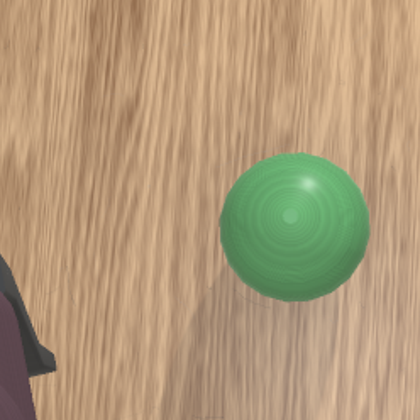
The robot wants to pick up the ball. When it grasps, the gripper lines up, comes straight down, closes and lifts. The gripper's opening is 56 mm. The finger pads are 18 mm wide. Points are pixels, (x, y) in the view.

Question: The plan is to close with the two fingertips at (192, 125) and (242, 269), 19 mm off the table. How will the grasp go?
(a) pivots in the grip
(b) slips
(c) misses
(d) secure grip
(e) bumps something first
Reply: e
